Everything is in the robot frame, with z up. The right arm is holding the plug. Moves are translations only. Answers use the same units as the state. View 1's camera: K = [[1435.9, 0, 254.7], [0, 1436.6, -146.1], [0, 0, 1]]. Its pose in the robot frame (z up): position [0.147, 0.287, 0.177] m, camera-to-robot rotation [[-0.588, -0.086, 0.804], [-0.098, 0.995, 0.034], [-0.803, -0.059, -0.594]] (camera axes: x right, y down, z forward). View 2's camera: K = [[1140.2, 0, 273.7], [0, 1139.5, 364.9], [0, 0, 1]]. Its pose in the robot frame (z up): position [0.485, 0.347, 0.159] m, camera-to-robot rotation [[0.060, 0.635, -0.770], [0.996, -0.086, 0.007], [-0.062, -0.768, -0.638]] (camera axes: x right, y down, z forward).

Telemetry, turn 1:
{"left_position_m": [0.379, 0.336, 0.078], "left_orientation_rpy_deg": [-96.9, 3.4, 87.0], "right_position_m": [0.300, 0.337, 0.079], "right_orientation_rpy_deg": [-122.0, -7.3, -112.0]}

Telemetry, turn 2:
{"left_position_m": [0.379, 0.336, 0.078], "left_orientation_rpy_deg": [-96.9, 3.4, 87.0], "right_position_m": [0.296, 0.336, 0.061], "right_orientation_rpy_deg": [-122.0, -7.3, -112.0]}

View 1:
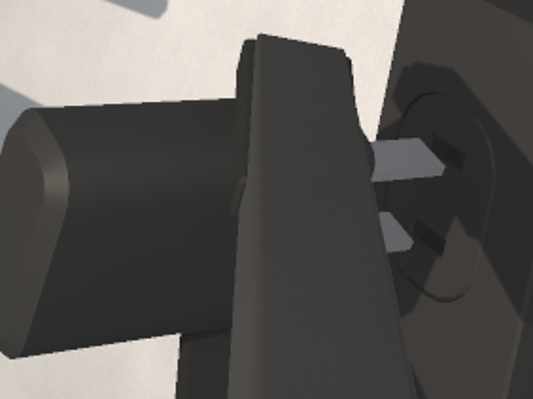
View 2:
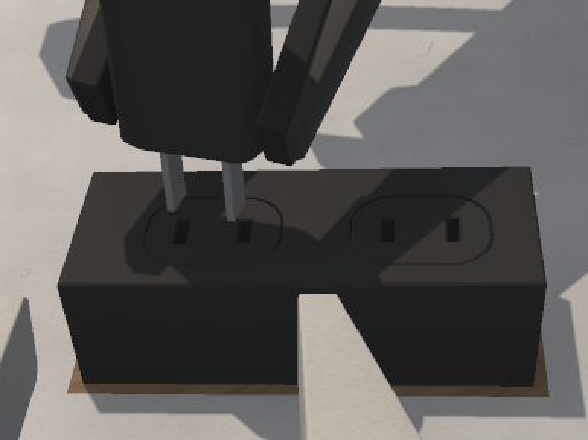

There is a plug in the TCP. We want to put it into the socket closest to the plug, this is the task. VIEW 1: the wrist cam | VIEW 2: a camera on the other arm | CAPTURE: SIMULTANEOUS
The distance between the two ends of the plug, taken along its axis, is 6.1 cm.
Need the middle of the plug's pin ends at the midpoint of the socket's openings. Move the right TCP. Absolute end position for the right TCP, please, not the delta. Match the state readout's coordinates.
[0.297, 0.337, 0.056]

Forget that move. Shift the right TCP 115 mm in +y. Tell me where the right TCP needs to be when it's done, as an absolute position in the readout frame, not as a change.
[0.296, 0.451, 0.061]
